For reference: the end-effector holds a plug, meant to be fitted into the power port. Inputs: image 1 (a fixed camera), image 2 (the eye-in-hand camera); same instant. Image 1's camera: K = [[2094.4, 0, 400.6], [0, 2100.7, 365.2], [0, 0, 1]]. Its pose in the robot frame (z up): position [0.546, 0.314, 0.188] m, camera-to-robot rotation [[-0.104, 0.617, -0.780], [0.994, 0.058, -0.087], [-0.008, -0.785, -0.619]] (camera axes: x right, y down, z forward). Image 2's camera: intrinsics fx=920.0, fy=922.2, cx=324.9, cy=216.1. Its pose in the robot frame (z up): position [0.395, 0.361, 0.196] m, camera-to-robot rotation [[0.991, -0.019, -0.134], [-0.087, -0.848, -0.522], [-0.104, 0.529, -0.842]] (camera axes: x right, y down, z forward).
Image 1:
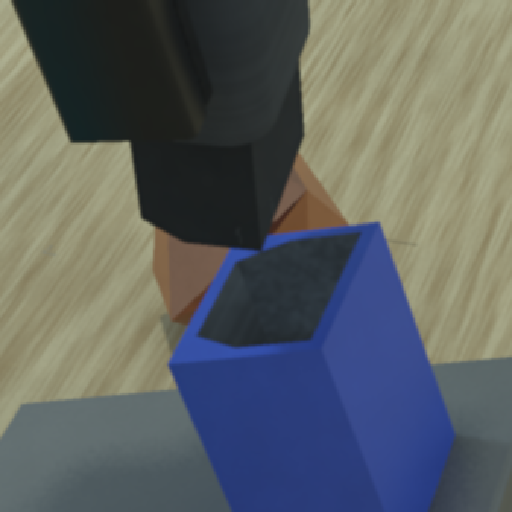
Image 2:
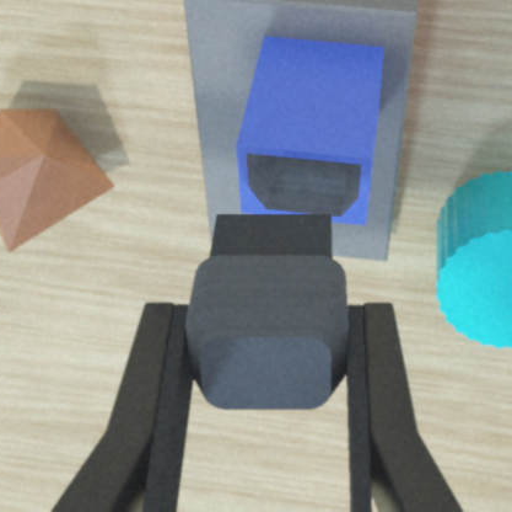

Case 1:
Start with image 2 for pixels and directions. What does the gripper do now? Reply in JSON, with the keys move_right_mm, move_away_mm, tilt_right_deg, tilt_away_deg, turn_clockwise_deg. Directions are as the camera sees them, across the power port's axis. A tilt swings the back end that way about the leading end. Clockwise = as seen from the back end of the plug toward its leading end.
{"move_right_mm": 2.9, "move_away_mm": -3.8, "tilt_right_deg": -4, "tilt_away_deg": 18, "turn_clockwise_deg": 2}
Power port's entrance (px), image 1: (276, 291)
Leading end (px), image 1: (221, 186)
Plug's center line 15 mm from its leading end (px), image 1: (208, 69)
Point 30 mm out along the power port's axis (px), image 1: (177, 41)
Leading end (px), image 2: (275, 247)
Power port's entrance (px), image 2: (303, 186)
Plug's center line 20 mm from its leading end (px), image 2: (269, 319)
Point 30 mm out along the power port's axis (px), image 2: (278, 328)
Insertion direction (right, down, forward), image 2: [0.12, -0.75, 0.65]
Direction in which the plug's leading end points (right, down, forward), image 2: [-0.01, -0.53, 0.85]
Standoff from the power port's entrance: 1.15 cm
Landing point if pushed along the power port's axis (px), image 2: (284, 197)
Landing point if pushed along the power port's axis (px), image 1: (257, 276)

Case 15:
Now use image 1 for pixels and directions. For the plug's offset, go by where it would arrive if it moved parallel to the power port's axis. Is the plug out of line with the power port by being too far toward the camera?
No

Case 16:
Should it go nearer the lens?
Yes

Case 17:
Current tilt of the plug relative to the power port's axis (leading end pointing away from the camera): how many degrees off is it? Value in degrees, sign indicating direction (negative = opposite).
14.3
